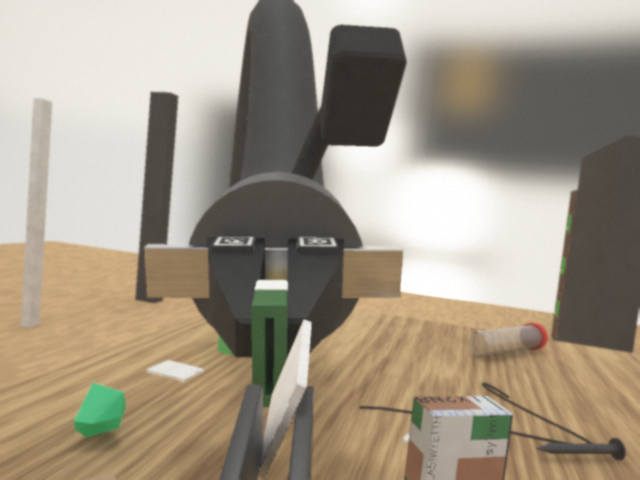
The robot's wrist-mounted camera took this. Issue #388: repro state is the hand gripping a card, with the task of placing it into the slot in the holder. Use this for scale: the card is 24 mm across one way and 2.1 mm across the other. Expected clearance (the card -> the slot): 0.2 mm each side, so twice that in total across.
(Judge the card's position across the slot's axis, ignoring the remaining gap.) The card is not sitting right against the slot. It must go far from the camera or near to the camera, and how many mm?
Far from the camera, by 4 mm.
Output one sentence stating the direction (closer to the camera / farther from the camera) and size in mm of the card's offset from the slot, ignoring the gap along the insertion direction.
The card is 4 mm closer to the camera.
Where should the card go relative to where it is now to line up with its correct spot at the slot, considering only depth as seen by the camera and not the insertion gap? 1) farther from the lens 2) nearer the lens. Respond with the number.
1
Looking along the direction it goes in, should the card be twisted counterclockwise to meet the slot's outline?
Yes.
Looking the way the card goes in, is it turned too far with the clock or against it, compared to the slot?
With it
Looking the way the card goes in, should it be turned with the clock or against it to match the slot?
Against it
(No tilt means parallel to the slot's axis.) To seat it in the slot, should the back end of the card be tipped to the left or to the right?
right
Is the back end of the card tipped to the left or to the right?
left
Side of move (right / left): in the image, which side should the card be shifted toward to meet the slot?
Left
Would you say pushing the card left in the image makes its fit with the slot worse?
No
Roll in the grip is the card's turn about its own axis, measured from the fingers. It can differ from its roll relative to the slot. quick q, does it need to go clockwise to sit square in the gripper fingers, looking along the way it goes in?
no
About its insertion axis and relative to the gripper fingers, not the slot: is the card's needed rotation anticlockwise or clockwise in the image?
anticlockwise
